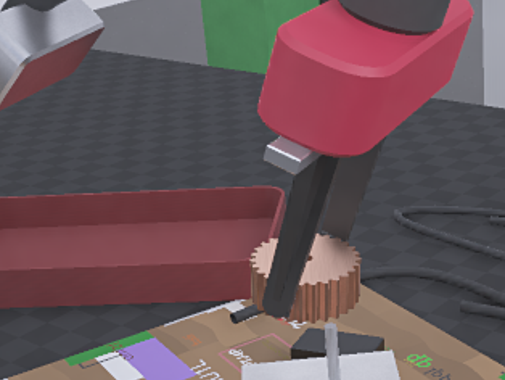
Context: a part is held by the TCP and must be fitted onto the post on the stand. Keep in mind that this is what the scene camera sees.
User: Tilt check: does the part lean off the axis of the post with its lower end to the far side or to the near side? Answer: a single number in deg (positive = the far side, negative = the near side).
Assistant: 4.4
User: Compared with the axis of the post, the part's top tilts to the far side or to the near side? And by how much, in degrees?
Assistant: Near side, 4.4°
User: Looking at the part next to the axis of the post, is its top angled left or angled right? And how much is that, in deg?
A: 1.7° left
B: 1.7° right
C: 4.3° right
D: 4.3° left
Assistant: C
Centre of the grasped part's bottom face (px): (305, 294)
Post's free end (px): (330, 325)
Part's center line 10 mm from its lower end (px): (305, 274)
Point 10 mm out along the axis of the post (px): (328, 304)
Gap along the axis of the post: 16.6 mm
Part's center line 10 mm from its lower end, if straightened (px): (303, 273)
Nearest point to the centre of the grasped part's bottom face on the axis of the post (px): (327, 290)
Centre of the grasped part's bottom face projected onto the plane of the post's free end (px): (308, 330)
